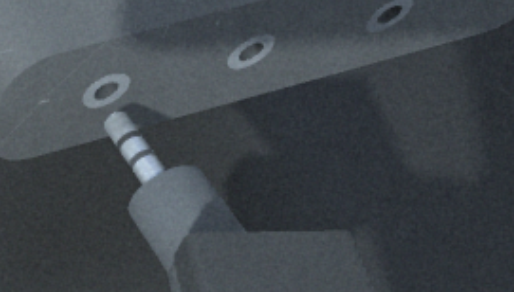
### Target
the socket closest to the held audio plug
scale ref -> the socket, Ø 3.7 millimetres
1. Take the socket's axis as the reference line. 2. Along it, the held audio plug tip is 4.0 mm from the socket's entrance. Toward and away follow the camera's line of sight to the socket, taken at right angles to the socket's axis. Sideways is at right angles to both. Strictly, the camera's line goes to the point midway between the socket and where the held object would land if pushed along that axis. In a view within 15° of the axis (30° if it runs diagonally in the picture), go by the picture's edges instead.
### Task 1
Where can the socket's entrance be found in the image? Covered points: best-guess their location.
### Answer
x=106, y=90
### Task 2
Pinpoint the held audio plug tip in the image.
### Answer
x=113, y=118
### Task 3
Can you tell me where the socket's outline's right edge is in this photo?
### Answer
x=118, y=83
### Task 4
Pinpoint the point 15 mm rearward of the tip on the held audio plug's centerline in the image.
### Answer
x=169, y=199
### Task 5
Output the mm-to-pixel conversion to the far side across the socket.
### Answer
3.7
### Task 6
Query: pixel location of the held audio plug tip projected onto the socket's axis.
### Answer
x=119, y=112
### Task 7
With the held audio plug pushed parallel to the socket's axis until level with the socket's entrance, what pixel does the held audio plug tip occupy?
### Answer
x=100, y=97
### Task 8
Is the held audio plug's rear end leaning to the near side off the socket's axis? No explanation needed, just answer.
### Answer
yes
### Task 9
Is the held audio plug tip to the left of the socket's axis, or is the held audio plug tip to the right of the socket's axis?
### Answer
left
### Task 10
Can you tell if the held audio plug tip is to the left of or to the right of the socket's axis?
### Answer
left
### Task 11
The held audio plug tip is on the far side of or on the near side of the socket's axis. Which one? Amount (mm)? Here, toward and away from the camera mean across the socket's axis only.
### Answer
far side, 1 mm
